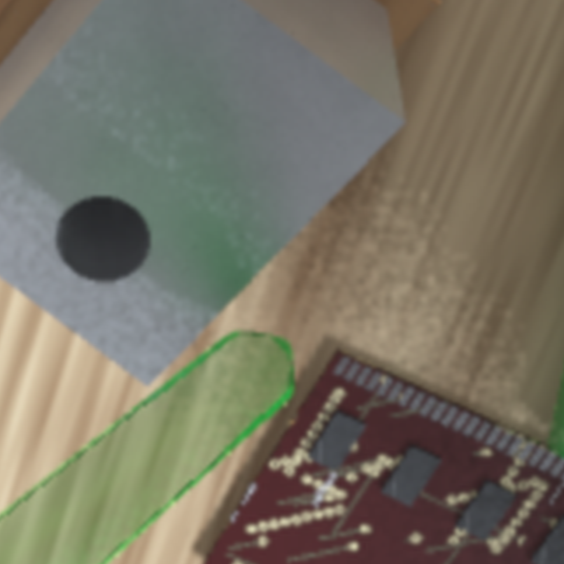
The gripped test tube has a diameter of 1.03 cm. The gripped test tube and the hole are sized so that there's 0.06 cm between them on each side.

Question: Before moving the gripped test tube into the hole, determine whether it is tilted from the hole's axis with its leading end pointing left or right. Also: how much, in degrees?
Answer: right, 21°
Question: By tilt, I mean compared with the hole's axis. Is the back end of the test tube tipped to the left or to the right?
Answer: left
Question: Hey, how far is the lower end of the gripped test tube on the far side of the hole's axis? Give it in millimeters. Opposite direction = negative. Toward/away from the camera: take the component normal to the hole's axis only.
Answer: 11
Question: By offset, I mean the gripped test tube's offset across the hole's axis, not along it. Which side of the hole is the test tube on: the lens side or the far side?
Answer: the far side
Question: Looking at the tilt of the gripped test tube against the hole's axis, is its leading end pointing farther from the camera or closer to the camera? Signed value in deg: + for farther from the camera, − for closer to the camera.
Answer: 3
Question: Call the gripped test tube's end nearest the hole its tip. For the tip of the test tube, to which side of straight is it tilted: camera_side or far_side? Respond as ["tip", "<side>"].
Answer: ["tip", "far_side"]
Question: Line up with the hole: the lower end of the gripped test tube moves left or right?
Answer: left
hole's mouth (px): (102, 239)
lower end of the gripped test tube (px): (281, 346)
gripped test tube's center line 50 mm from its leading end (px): (94, 504)
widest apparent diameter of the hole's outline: 96 px
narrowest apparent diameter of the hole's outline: 85 px
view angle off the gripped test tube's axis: 29°
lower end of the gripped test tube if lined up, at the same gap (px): (101, 245)
